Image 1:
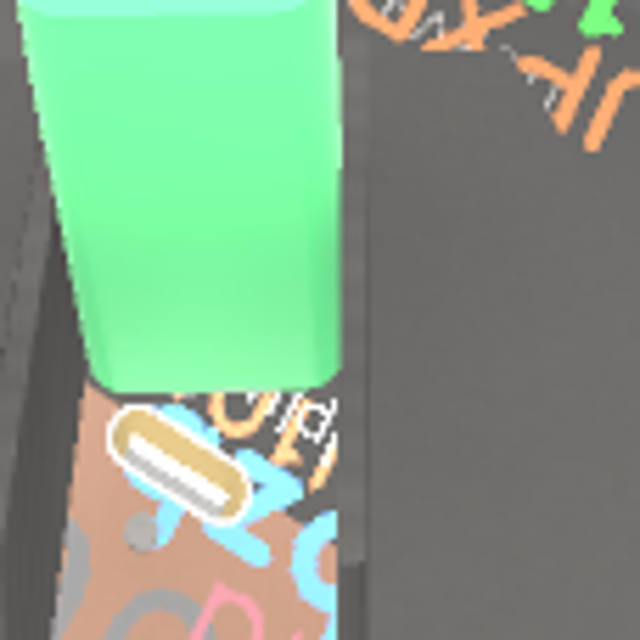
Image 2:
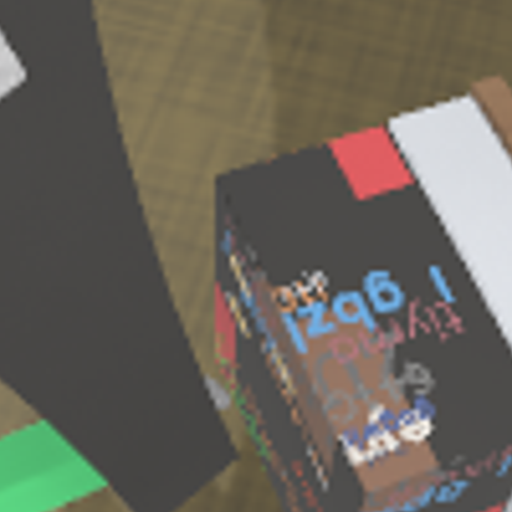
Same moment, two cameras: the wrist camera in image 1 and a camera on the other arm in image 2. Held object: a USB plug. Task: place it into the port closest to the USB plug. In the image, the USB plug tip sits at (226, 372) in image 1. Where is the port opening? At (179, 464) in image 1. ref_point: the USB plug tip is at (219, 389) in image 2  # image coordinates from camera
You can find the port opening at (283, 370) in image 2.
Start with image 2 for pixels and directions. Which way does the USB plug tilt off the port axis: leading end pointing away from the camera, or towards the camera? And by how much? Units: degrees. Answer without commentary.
away, 11°

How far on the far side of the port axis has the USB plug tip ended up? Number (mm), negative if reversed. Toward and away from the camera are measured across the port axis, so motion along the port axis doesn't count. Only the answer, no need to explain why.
+1.2

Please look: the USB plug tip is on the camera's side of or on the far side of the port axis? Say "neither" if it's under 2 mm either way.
neither

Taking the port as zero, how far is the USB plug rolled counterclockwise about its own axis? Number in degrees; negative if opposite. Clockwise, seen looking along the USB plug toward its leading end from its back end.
+28

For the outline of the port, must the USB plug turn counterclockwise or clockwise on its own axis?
clockwise

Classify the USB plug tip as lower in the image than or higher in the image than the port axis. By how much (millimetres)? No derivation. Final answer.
higher, 0.3 mm

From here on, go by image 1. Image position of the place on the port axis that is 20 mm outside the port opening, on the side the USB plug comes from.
(229, 301)

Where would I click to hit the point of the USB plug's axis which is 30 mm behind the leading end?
(195, 118)

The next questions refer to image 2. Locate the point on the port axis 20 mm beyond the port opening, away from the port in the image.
(168, 409)

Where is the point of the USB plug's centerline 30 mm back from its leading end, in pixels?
(54, 461)

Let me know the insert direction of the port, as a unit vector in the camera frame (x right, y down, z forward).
[0.92, -0.30, 0.24]

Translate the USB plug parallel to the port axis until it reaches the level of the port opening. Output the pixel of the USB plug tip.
(280, 368)

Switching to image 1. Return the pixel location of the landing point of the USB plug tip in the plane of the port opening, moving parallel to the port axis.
(199, 456)
